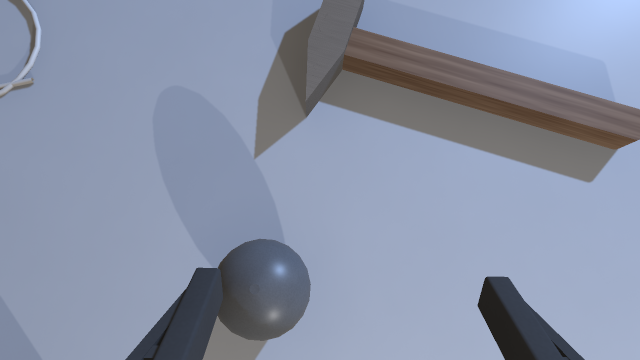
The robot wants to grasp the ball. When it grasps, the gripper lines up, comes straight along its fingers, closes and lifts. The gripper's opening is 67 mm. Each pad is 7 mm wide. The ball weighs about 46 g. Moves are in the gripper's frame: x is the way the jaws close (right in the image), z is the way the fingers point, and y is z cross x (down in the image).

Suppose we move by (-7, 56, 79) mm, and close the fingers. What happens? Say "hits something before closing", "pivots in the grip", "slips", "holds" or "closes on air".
hits something before closing

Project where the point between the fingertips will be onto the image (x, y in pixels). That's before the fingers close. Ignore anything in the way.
(319, 268)

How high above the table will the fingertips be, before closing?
42 mm
